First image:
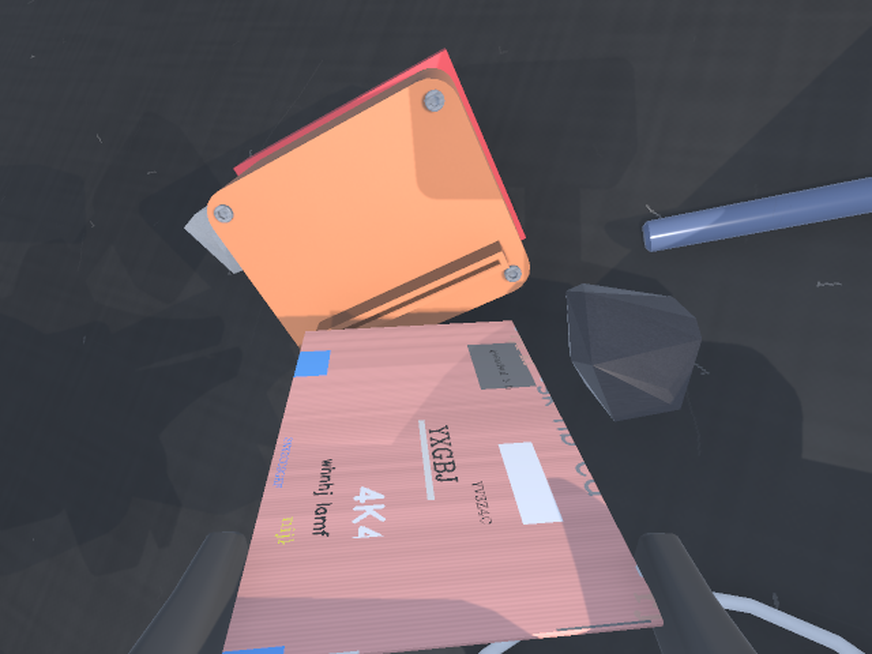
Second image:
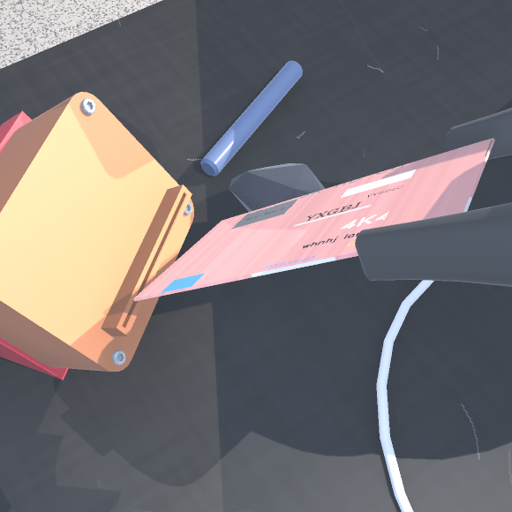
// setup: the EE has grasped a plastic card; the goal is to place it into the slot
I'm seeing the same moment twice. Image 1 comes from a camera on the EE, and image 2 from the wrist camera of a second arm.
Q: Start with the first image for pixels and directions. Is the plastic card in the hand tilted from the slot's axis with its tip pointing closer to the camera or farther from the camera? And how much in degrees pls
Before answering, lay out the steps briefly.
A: If it were straight, the plastic card would be seen about 29° from end-on
It's seen about 27° from end-on
Its rear end leans 29 - 27 = 2° closer to the camera, so its tip points farther from the camera
Answer: farther, 2 degrees
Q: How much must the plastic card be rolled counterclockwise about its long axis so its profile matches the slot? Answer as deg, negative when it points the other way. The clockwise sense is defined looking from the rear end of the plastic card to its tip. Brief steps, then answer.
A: Across its tip, its midline runs from (311, 332) to (506, 322)
Matched to the slot, that would run from (325, 368) to (498, 283)
So it's rolled about 26° clockwise
Answer: +26
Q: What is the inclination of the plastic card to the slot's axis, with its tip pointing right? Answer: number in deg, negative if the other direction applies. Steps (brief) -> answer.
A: Tip at (410, 327)
50 mm back along its center line: (425, 451)
If it were straight, that would be at (398, 461)
The difference has a component of 26.0 px right
At about 5.54 px/mm, that's 26.0 / 5.54 = 4.7 mm
Its rear end leans asin(4.7 / 50) = 5° that way, so its tip points left
Answer: -5
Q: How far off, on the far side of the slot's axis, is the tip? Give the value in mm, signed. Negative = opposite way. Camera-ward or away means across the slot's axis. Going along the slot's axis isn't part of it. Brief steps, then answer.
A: The first image: tip at (410, 327), slot at (408, 303)
The second image: tip at (182, 256), slot at (156, 256)
Let g be the gap along the axis, d the offset away from the first image's camera, and s the offset to the right in the first image
s ≈ 1.2 mm
In the first image it looks 6.2 mm out along the axis: 0.45 g + 0.89 d - 0.01 s = 6.2
In the second image it looks 8.1 mm out along the axis: 0.67 g + 0.19 d + 0.72 s = 8.1
Solving: g = 10.3 mm, d = 1.8 mm
Answer: +1.8
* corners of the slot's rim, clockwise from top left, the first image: (326, 337), (494, 261), (496, 266), (328, 340)
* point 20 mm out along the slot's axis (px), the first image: (404, 339)
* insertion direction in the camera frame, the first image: [0.01, -0.50, 0.86]
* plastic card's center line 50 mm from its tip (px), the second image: (324, 219)
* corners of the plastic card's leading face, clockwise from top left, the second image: (135, 296), (219, 222), (220, 224), (137, 298)
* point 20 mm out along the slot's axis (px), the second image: (200, 249)
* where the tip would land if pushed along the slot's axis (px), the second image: (161, 260)
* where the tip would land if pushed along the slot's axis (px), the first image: (411, 309)
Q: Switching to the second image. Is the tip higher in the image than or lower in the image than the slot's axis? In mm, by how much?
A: lower, 1.5 mm
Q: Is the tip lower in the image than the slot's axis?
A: yes
